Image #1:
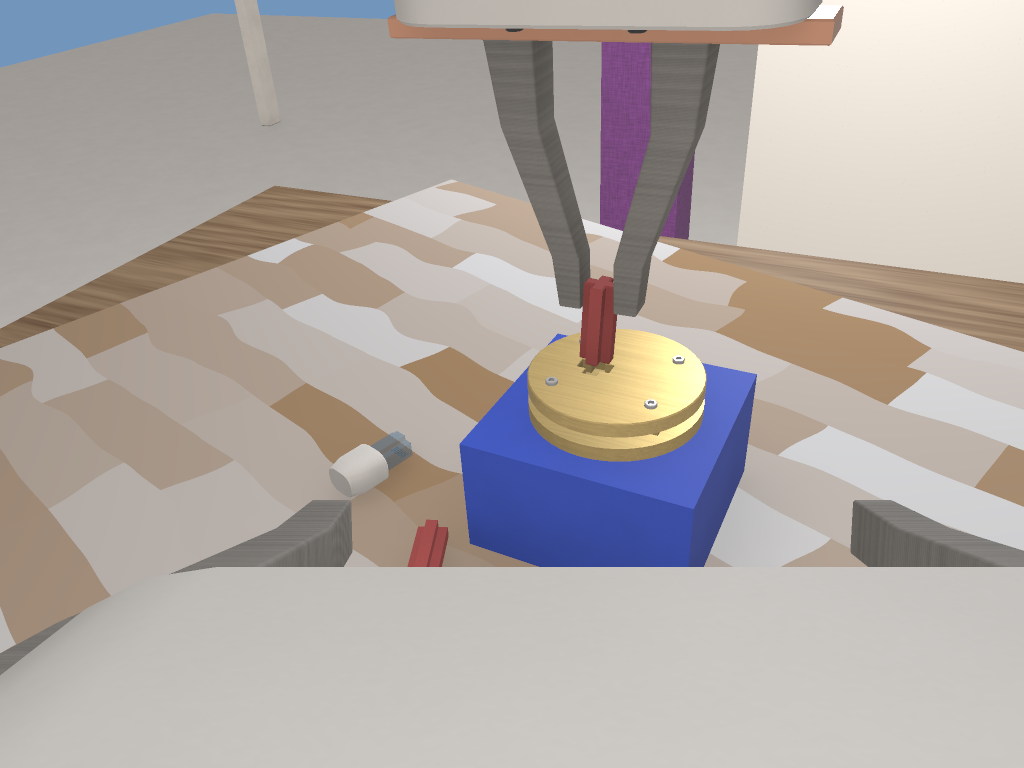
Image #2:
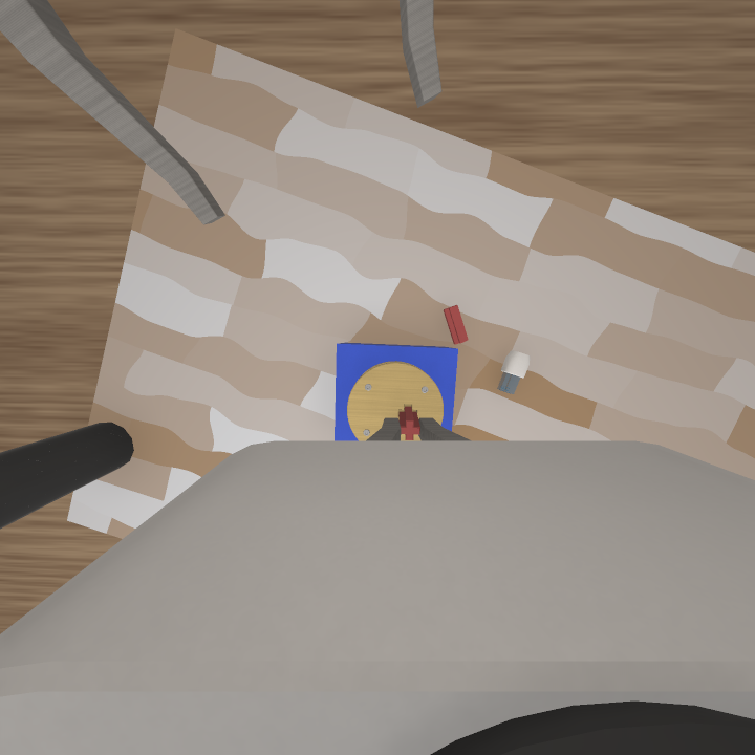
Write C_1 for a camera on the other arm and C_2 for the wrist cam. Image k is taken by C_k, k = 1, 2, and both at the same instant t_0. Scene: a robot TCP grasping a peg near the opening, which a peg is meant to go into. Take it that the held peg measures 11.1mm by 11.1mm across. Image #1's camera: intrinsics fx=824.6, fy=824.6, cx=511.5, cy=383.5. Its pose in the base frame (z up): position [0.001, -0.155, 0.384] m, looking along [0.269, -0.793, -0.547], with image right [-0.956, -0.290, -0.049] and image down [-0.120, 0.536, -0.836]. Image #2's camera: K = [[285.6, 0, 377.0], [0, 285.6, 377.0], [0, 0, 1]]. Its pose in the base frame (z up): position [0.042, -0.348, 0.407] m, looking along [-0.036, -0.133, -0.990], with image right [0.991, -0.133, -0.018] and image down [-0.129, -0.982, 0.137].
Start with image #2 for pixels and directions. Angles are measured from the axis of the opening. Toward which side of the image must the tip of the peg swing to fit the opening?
Left
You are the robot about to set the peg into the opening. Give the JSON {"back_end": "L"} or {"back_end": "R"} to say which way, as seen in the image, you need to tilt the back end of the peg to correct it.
{"back_end": "R"}
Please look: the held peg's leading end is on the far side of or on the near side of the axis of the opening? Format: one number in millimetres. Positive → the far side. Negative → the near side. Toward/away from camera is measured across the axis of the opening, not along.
-0.1
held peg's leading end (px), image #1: [596, 358]
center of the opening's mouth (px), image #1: [595, 365]
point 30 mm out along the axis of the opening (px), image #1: [596, 289]
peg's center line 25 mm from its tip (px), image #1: [601, 294]
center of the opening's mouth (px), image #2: [407, 413]
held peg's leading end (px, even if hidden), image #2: [407, 414]
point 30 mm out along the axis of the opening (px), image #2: [412, 428]
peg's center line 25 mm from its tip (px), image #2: [409, 428]
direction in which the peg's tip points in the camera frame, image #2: [0.07, -0.16, 0.98]
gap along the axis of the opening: 3.0 mm
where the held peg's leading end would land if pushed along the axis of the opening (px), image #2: [407, 413]
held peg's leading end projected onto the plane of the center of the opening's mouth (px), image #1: [596, 365]
